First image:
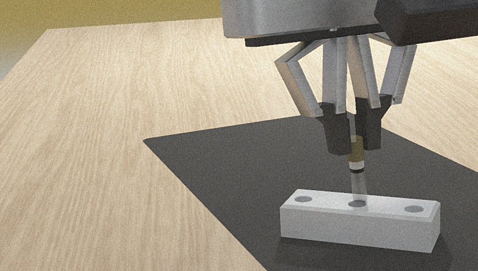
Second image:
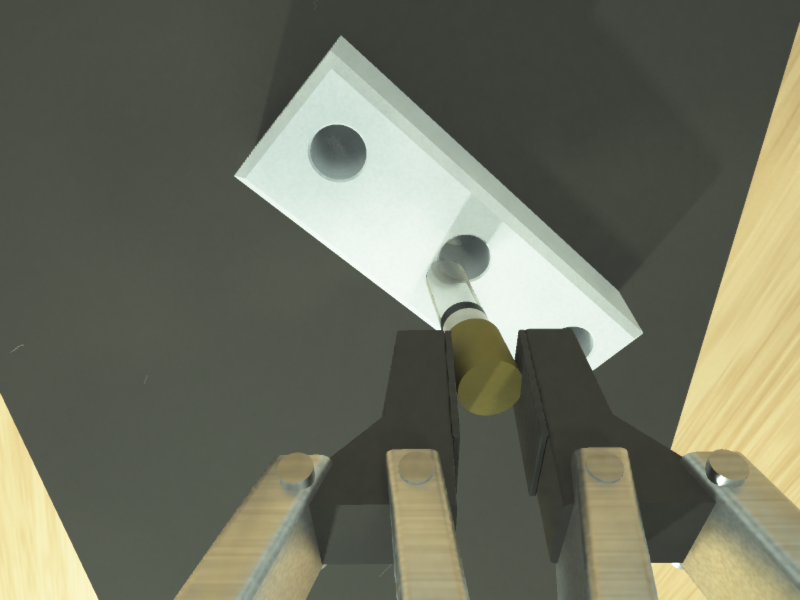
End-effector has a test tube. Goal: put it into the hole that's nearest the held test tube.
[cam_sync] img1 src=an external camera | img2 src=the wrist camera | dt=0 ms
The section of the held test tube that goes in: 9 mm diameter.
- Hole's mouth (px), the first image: (357, 203)
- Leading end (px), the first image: (360, 199)
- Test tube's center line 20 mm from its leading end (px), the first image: (357, 171)
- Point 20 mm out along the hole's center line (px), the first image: (356, 173)
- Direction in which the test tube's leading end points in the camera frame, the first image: [0.15, 0.92, 0.37]
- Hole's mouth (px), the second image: (464, 259)
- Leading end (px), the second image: (444, 276)
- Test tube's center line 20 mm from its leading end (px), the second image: (463, 321)
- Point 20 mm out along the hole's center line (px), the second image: (473, 307)
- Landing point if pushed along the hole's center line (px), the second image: (444, 275)
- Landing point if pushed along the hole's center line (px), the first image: (360, 200)

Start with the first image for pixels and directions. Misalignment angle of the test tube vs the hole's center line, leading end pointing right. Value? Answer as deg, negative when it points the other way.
5

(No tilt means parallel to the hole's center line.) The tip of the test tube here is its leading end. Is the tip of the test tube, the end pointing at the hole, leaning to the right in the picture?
Yes

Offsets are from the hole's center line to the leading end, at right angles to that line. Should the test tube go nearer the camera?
Yes

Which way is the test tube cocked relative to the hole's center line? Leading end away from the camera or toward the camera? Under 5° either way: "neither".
Away

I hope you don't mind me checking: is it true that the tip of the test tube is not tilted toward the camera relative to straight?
Yes
